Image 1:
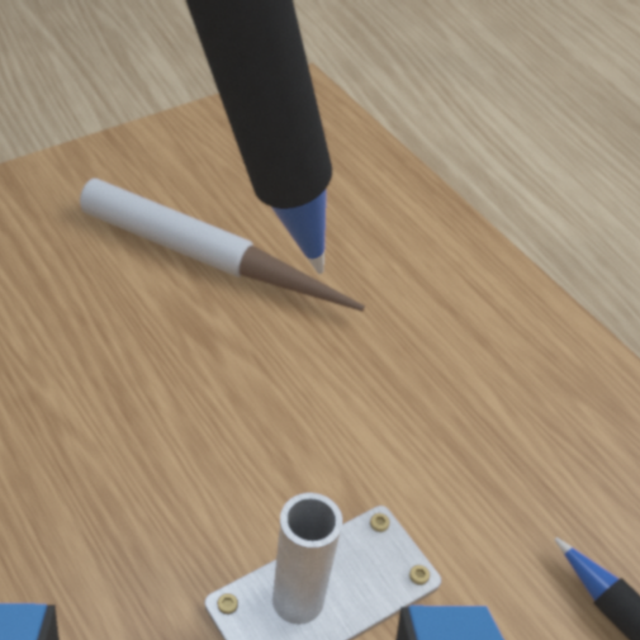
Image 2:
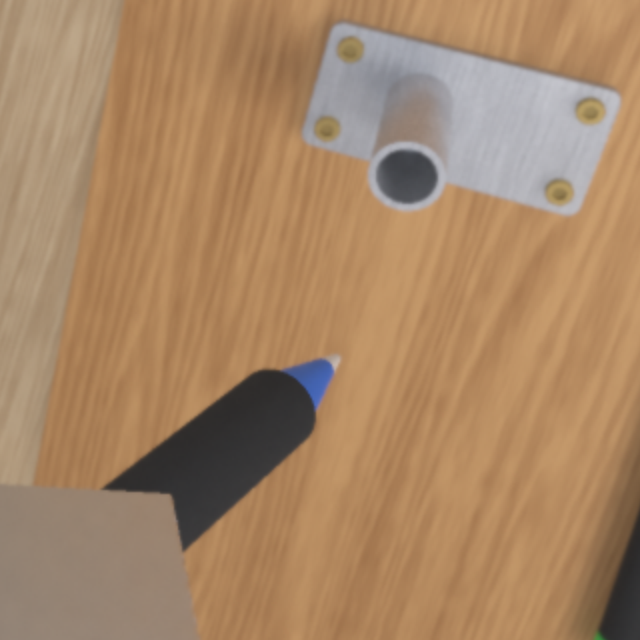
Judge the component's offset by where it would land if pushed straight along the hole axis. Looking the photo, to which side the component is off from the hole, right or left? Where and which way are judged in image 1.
Left

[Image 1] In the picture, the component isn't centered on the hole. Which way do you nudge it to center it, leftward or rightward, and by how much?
Rightward, 5.1 mm

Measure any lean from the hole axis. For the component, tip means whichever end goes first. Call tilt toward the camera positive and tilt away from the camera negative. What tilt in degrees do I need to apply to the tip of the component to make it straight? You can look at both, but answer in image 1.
+10°

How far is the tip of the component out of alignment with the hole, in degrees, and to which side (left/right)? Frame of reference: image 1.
15 degrees, right

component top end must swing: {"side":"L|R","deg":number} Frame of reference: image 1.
{"side":"R","deg":15}

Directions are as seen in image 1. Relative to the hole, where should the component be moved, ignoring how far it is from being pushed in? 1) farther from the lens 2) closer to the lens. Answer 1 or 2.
1

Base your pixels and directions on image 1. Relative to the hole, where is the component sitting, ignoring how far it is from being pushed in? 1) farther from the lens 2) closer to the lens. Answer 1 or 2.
2

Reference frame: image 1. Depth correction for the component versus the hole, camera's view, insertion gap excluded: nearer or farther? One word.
farther
